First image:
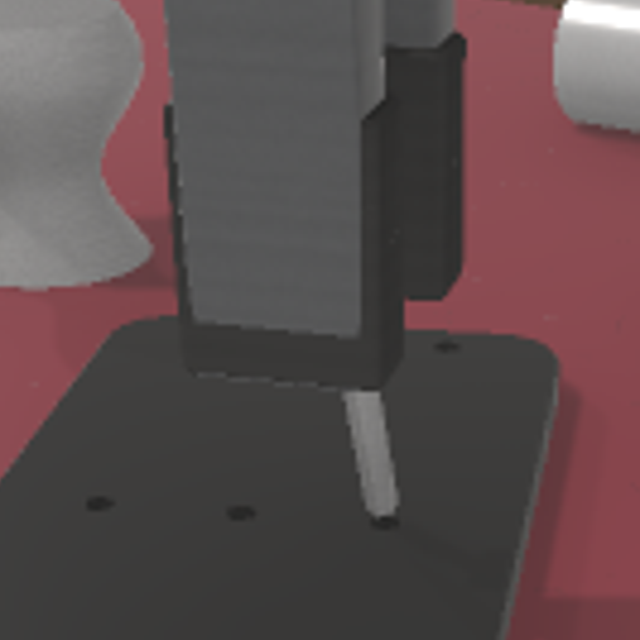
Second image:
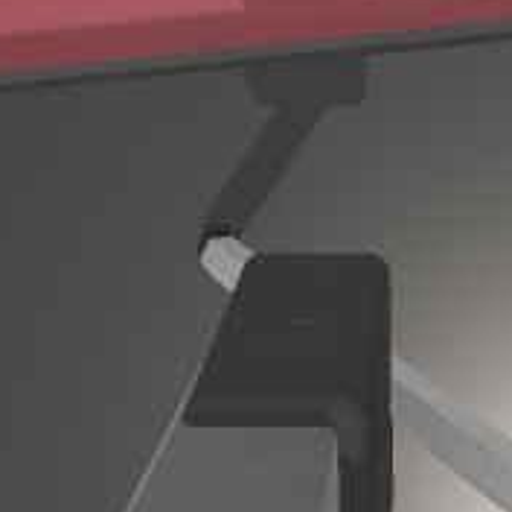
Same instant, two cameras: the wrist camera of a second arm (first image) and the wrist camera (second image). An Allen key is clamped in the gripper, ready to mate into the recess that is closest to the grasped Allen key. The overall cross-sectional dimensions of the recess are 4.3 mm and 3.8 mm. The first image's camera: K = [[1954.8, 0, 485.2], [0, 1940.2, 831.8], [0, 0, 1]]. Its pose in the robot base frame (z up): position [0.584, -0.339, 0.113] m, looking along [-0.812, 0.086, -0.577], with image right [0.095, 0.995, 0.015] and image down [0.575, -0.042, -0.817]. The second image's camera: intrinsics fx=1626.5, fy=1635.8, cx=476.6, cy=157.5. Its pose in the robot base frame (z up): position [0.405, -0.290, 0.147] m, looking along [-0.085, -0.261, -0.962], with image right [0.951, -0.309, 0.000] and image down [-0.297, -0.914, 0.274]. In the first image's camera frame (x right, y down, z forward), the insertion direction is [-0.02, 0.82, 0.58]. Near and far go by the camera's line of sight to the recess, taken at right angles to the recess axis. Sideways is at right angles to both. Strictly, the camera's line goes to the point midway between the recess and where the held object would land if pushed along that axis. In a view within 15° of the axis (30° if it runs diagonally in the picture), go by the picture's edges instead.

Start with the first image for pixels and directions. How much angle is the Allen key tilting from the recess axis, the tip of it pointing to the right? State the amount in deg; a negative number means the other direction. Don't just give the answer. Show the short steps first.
Tip at [382, 505]
10 mm back along its center line: [372, 454]
If it were straight, that would be at [381, 428]
The difference has a component of 8.5 px to the left
At about 8.57 px/mm, that's 8.5 / 8.57 = 1.0 mm
Its back end leans asin(1.0 / 10) = 6° that way, so its tip points to the right
Answer: 6
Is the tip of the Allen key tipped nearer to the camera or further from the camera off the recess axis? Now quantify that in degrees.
Further, 28°
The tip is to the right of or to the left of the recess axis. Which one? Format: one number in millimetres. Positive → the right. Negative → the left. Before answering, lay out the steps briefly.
Tip at [382, 505], recess at [383, 522]
Gap along the axis ≈ 2.6 mm
Pushed straight in, it lands at [382, 524]
Its miss has a component of 1.3 px to the left
Scale that way ≈ 8.24 px/mm
Offset = 1.3 / 8.24 = 0.2 mm
Answer: -0.2
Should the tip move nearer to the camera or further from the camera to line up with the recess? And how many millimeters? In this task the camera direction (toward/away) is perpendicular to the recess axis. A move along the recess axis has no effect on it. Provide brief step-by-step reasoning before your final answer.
The first image: tip at [382, 505], recess at [383, 522]
The second image: tip at [220, 255], recess at [217, 245]
Let g be the gap along the axis, d the offset away from the first image's camera, and s the offset to the right in the first image
s ≈ -0.2 mm
In the first image it looks 2.1 mm out along the axis: 0.9 g + 0.44 d = 2.1
In the second image it looks 0.6 mm across the axis (right is positive): -0.75 d - 0.66 s = 0.6
Solving: g = 2.6 mm, d = -0.6 mm
Answer: Further, 0.6 mm
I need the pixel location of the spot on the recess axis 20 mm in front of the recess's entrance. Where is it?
[381, 366]
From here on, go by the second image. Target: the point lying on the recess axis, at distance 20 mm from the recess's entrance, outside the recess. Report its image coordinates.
[179, 328]
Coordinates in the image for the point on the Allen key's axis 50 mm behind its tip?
[492, 463]
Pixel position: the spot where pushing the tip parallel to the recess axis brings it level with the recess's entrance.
[224, 245]
